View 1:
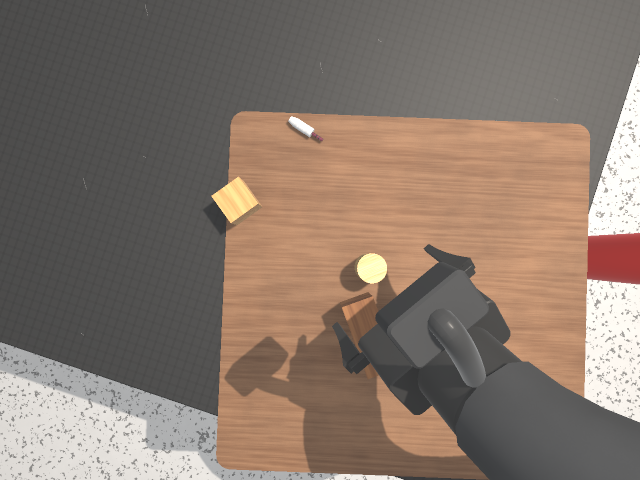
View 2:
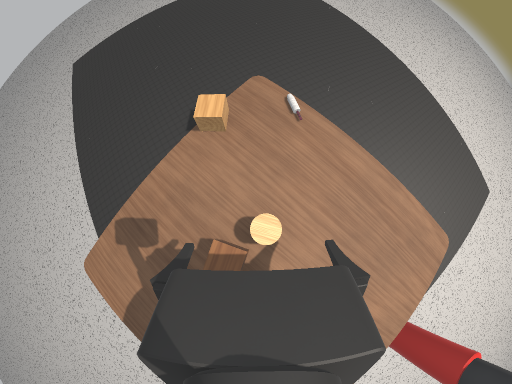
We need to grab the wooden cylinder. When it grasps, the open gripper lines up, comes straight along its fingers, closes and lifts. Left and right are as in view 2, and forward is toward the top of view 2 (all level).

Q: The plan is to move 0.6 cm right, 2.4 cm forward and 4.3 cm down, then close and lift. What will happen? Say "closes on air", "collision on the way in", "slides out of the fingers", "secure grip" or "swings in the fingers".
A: secure grip

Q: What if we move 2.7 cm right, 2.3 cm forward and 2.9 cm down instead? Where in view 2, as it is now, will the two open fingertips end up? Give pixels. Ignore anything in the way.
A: (232, 220) and (341, 216)

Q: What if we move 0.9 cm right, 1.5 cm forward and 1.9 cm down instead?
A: (210, 227) and (327, 224)

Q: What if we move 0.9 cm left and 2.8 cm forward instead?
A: (184, 209) and (313, 207)

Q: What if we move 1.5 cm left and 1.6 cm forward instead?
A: (177, 224) and (306, 222)

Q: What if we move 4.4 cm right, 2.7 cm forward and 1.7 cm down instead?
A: (250, 214) and (361, 210)

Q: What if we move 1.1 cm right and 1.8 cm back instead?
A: (206, 267) and (337, 263)

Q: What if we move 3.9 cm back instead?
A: (194, 292) and (324, 290)

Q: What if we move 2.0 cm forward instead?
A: (194, 219) and (324, 216)
